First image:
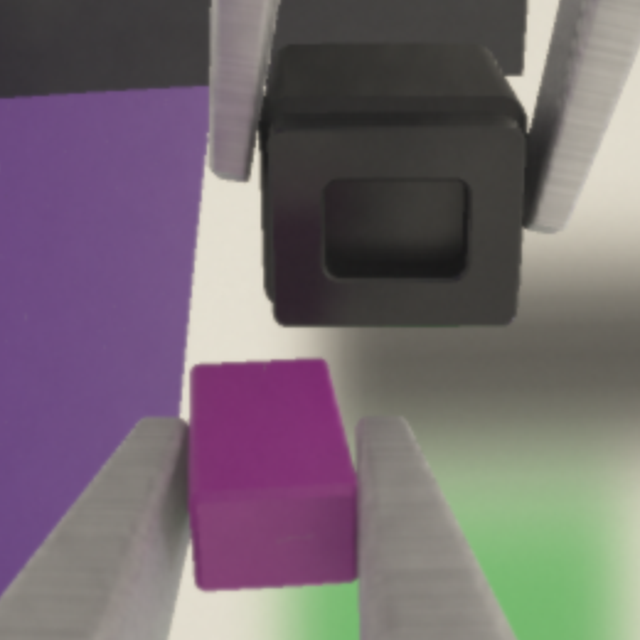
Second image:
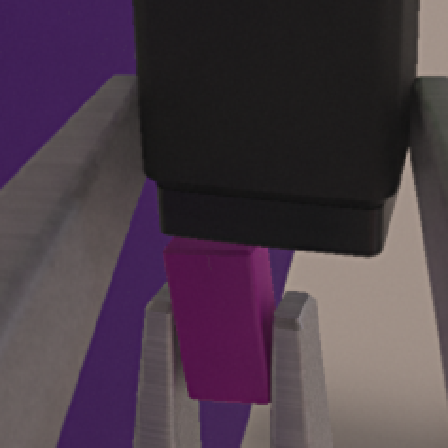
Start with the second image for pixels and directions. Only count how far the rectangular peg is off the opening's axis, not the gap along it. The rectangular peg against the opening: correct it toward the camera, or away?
toward the camera
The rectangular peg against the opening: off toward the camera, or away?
away
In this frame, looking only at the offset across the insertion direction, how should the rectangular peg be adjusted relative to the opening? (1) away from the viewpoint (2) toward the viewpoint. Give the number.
2
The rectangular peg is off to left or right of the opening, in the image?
Left
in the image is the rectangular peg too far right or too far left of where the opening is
too far left
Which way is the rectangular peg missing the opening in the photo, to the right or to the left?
It's missing it to the left.
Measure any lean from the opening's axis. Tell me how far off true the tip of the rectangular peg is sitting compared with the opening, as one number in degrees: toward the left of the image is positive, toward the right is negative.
5°
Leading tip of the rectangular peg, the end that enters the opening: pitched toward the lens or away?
Away
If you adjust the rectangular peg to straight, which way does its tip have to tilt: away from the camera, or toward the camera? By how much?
Toward the camera, 5 degrees
